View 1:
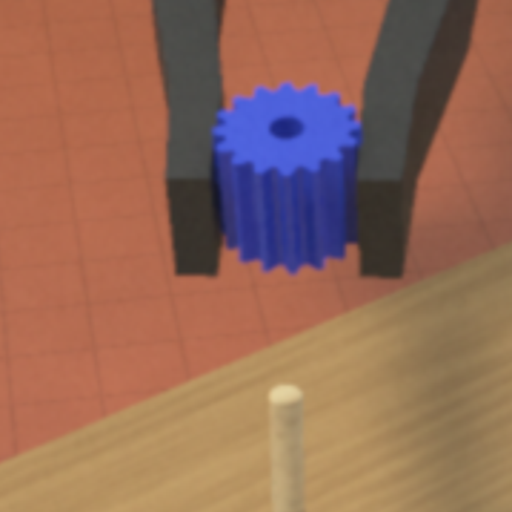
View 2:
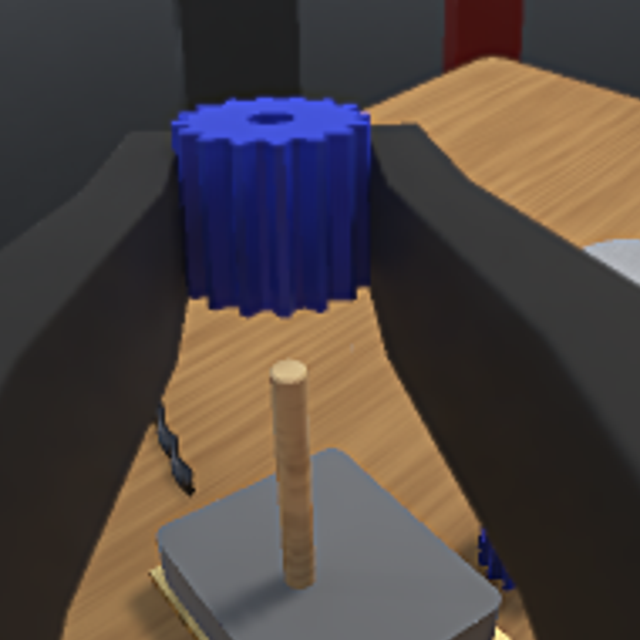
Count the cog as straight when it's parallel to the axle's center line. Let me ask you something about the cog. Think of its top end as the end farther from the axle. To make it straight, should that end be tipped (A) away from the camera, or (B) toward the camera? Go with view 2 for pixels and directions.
B
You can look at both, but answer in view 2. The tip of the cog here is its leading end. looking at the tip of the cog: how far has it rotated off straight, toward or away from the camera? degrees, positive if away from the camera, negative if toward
-11°
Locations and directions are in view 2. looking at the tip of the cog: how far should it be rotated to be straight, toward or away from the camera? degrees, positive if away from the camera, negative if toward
+11°
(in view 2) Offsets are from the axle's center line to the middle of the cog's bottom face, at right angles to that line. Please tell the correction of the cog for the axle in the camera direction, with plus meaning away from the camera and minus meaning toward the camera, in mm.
+13.7 mm
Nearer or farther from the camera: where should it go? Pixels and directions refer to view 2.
farther
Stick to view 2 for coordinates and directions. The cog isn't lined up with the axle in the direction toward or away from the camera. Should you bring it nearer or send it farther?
Farther
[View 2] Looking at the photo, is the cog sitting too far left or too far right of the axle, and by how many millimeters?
Too far left, 1.1 mm
